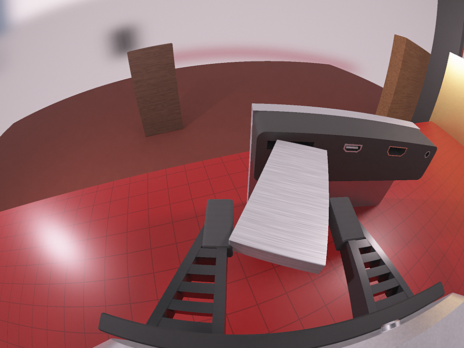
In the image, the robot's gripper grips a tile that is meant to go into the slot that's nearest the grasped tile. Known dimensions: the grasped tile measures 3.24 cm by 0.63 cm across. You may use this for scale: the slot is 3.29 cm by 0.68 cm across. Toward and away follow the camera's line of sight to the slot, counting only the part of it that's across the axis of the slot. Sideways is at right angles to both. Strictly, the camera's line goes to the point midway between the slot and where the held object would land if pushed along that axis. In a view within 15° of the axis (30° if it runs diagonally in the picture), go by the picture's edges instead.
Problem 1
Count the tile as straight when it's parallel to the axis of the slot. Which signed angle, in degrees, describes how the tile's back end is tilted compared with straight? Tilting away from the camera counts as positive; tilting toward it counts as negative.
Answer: -16°

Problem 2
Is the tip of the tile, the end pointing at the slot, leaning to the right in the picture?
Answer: Yes

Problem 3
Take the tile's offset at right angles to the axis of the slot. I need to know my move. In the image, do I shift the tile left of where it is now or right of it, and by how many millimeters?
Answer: Left of it, 5 mm

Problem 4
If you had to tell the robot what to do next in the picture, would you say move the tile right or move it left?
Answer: I'd say move it left.

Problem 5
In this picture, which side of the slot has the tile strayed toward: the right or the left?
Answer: It has strayed toward the right.
